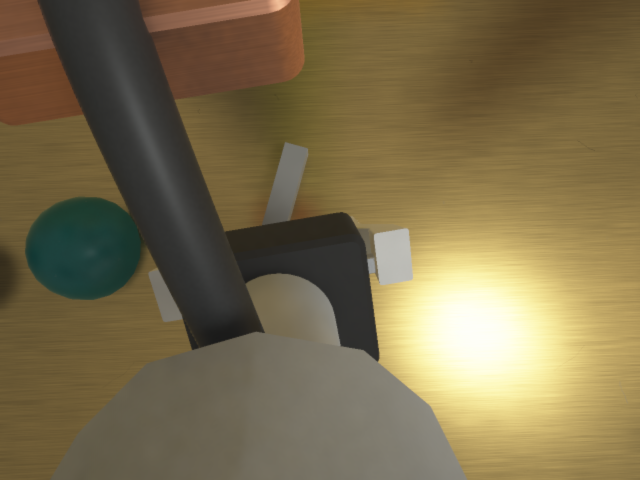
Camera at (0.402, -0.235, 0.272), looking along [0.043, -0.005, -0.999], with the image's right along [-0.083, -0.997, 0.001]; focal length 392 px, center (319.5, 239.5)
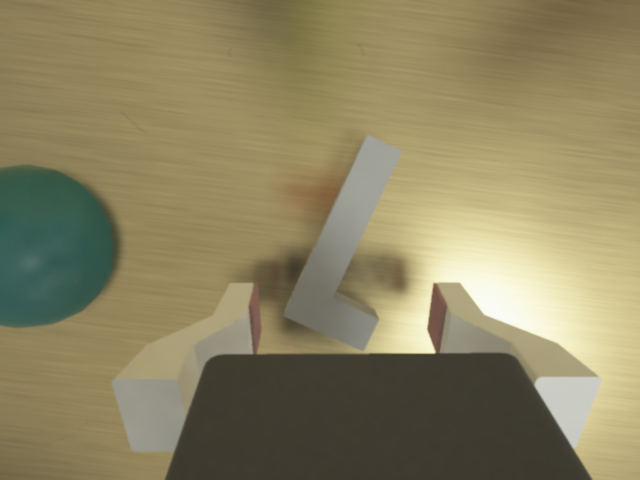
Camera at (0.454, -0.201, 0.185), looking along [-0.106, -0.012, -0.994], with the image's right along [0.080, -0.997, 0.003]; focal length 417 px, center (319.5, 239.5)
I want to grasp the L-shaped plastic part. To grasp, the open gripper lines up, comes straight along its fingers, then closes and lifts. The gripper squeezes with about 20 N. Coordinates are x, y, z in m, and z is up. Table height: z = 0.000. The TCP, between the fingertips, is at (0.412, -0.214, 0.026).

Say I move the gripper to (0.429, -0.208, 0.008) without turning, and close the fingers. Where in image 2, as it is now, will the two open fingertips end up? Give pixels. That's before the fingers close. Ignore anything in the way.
(253, 256) and (407, 255)

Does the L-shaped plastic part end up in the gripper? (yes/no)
yes

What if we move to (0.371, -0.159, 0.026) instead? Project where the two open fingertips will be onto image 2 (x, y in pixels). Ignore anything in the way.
(113, 395) and (279, 394)

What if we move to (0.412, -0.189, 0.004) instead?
(209, 289) and (359, 288)

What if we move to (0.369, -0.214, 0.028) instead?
(252, 413) and (418, 412)
